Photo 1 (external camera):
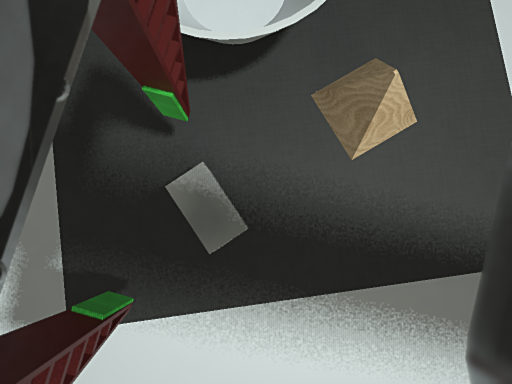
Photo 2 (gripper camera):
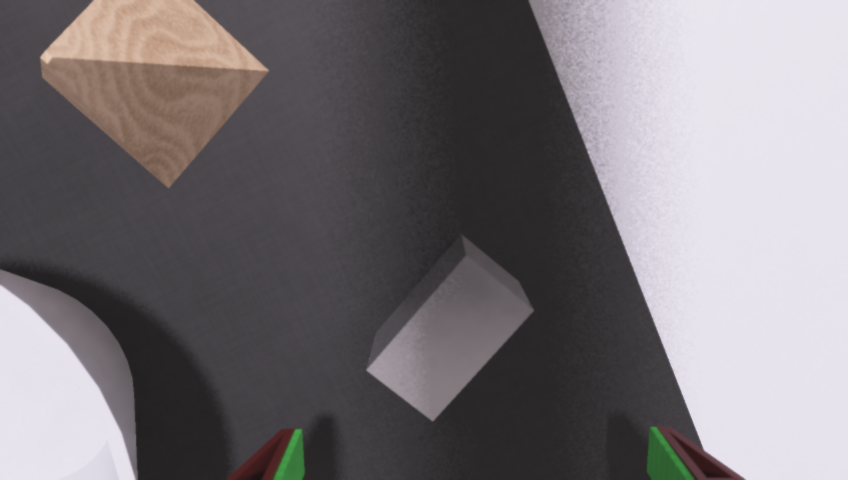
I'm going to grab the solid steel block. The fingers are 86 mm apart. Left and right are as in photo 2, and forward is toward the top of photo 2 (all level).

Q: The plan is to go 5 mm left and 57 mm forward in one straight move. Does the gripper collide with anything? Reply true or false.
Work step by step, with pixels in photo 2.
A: Path of the gripper's tip: (474, 449) to (458, 225)
Height above the table: 39 mm to 39 mm
Nothing is in the way.
Answer: false
